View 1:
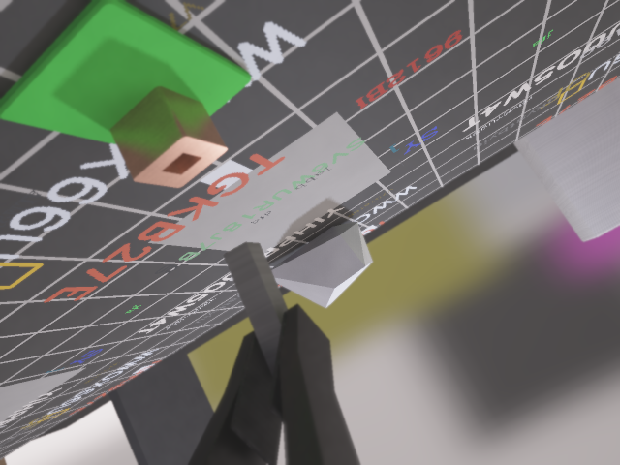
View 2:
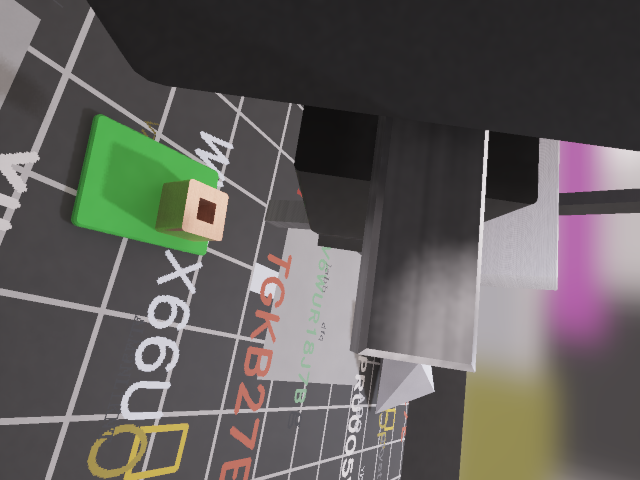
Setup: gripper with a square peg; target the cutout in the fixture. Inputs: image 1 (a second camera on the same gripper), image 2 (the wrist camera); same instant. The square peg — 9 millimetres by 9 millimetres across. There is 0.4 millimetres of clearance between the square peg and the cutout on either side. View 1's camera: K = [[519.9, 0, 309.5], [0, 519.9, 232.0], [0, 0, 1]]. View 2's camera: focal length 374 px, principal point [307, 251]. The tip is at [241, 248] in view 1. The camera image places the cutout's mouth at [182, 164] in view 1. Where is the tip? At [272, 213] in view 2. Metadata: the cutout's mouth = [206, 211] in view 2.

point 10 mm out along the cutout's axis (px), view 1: [195, 190]
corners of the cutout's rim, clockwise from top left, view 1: [160, 171], [183, 152], [202, 157], [181, 175]
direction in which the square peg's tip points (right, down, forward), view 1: [-0.40, -0.89, 0.21]
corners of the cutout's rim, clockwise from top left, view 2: [199, 197], [216, 203], [213, 224], [196, 219]
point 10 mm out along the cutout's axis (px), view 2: [222, 210]
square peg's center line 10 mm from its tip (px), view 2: [291, 214]
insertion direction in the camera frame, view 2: [-0.83, -0.01, 0.55]
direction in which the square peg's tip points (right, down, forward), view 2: [-0.81, -0.09, 0.58]
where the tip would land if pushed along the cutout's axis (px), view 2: [221, 216]
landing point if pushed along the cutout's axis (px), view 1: [199, 167]
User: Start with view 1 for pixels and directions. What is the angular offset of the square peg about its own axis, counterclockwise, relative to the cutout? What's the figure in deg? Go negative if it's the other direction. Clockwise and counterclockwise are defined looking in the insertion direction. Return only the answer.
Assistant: -3.6
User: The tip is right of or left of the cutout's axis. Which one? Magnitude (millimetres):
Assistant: 4.4 mm right
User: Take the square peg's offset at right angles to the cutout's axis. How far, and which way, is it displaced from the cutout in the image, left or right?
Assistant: 4.4 mm right
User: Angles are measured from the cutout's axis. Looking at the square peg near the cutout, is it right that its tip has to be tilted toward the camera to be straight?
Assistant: No
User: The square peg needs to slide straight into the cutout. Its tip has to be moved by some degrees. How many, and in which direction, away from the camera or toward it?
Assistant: 1.8 degrees, away from the camera.
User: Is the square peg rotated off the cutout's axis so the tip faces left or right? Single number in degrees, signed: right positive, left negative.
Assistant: 4.7
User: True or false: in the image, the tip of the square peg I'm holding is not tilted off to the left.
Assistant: True
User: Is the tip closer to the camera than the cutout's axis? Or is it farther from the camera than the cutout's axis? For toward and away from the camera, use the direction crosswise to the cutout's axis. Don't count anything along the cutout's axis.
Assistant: farther
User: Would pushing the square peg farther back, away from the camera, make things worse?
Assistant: Yes
